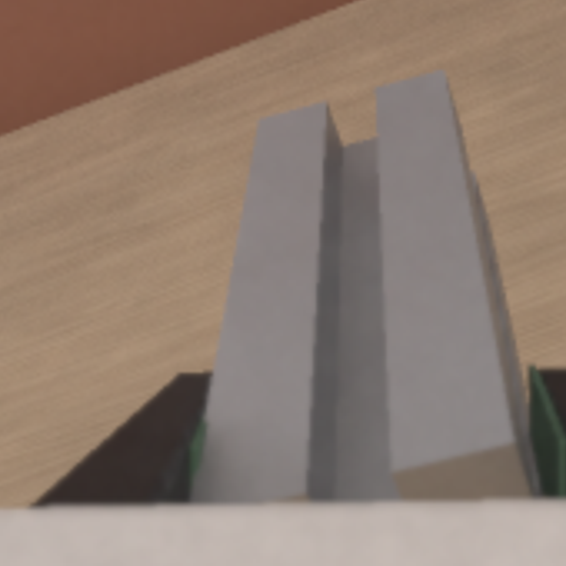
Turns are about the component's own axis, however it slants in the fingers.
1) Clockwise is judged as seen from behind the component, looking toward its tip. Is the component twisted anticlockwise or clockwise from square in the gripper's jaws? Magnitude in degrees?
Anticlockwise, 15.7°
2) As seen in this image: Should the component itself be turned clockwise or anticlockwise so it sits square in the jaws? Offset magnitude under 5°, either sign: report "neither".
Clockwise
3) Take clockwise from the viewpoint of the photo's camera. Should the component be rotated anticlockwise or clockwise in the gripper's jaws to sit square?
Clockwise
